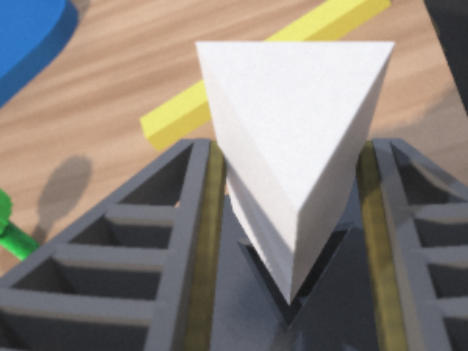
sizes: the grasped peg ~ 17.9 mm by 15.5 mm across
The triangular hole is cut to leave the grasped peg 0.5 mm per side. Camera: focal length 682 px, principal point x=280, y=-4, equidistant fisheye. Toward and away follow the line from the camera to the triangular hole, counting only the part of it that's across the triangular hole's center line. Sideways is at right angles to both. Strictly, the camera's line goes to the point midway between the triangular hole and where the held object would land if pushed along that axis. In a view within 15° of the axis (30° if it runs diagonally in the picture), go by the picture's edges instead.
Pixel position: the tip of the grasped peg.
x=289, y=242
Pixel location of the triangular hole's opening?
x=291, y=264
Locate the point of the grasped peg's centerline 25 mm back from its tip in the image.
x=291, y=197
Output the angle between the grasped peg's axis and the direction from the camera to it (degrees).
13
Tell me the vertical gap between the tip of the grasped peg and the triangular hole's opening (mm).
7.6
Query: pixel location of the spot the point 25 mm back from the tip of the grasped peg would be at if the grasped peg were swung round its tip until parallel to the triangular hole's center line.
x=213, y=156
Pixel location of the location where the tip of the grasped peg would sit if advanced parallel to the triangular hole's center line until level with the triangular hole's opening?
x=307, y=262
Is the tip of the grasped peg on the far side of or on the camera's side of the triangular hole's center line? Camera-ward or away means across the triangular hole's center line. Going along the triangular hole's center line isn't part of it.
camera's side
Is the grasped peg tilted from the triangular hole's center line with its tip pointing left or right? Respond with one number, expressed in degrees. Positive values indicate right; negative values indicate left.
-9
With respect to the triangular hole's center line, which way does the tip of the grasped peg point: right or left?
left
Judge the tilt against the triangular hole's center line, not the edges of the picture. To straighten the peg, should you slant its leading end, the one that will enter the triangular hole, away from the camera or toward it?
toward
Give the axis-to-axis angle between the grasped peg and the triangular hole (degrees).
29
